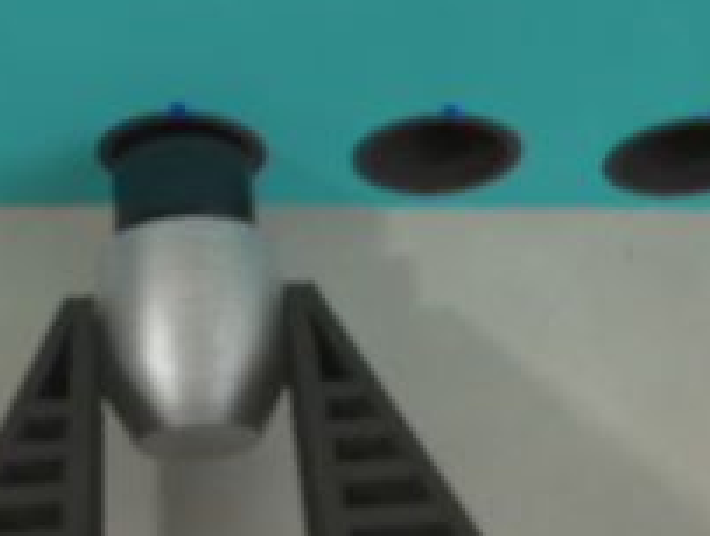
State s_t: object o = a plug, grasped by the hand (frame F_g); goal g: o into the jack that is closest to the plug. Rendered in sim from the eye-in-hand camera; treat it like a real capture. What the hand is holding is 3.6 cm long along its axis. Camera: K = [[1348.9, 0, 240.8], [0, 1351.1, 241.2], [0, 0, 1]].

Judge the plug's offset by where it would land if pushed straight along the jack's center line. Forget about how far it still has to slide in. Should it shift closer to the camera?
No
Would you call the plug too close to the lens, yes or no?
Yes
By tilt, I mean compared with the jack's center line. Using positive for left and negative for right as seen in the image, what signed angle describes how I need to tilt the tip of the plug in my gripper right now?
-4°
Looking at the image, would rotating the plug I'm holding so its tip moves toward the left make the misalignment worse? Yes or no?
Yes
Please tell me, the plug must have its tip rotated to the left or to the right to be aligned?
To the right.
